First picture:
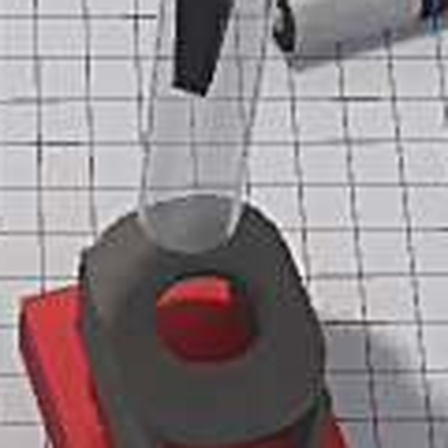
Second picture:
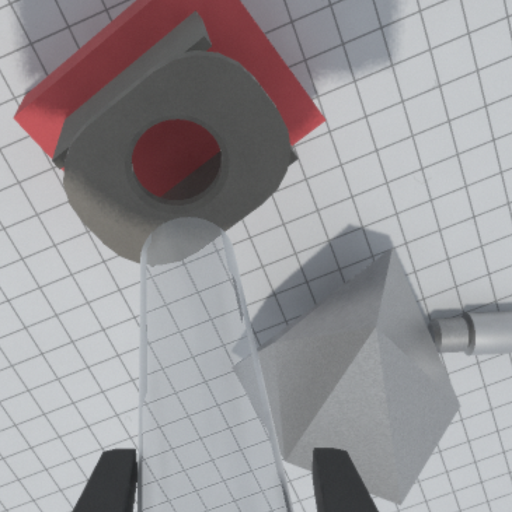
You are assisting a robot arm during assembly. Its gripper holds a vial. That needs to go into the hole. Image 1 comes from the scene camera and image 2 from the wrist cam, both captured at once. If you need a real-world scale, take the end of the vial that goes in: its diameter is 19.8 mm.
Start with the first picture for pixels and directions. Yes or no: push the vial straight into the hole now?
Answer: No. Move the vial 0.007 m to the right. Then push it straight in.
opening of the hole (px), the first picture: (208, 312)
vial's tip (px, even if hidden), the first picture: (187, 211)
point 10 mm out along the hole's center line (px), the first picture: (212, 288)
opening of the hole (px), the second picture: (177, 165)
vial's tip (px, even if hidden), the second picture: (187, 258)
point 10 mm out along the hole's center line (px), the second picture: (178, 180)
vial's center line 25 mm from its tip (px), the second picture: (194, 319)
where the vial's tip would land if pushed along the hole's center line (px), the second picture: (180, 192)
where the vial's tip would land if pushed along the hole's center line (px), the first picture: (174, 304)
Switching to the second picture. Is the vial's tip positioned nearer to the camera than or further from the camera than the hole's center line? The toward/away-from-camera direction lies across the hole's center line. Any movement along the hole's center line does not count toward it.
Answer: further
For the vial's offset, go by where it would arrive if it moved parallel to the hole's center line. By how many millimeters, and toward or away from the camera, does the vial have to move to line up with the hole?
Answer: 7 mm toward the camera.
